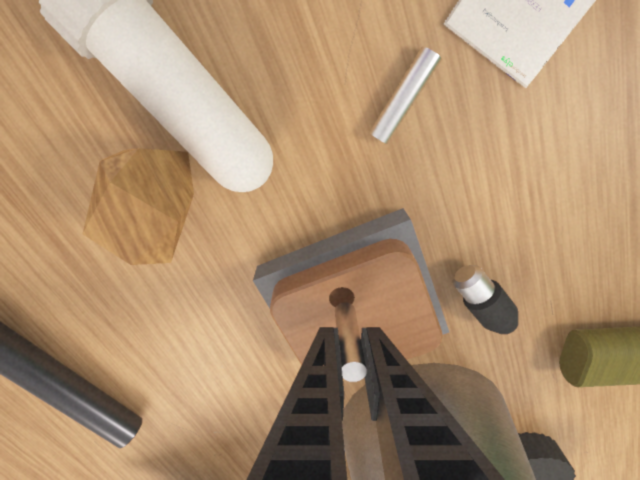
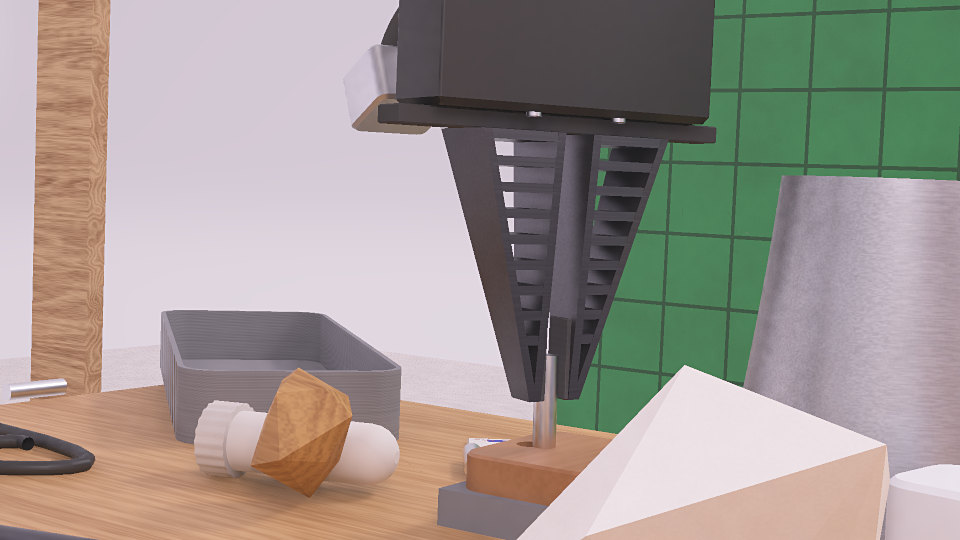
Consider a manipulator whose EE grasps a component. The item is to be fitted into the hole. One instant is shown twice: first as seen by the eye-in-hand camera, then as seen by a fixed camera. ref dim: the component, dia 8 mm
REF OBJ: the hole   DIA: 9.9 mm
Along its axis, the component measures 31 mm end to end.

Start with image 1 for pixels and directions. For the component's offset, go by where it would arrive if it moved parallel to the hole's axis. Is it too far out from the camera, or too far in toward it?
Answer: Too far out from the camera, 6.0 mm.
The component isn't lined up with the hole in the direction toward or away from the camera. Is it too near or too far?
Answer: Too far
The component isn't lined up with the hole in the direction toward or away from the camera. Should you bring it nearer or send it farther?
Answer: Nearer
